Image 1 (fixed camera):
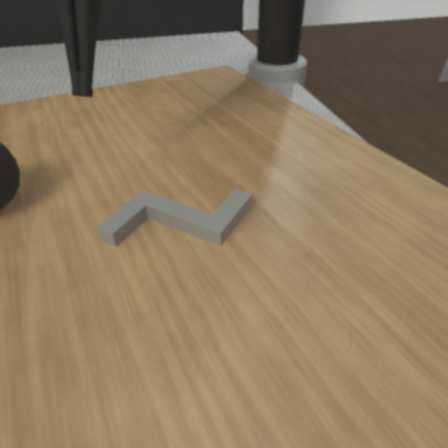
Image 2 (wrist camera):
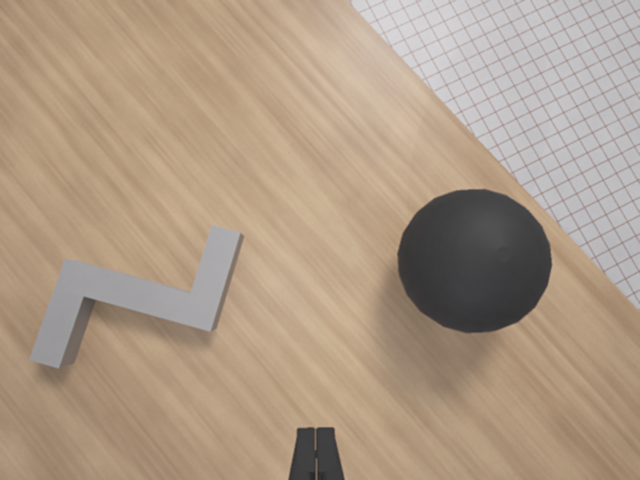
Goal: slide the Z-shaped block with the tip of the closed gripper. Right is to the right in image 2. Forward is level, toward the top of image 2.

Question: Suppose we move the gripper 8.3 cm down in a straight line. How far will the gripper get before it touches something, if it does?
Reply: About 7.3 cm
